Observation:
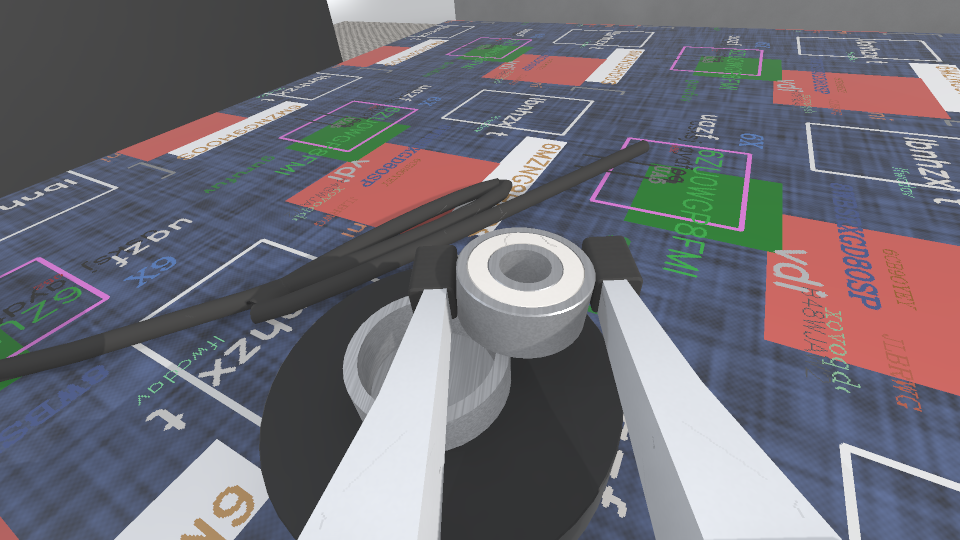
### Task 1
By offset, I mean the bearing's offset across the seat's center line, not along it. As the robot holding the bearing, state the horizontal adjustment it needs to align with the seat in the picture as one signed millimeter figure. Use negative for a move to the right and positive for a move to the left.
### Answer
+22.6 mm
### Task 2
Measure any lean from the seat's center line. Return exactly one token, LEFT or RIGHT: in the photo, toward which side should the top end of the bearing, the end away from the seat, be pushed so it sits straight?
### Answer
LEFT
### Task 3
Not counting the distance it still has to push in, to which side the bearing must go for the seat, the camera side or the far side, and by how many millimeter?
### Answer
To the camera side, 7.9 mm.
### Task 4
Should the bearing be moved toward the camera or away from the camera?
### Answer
toward the camera
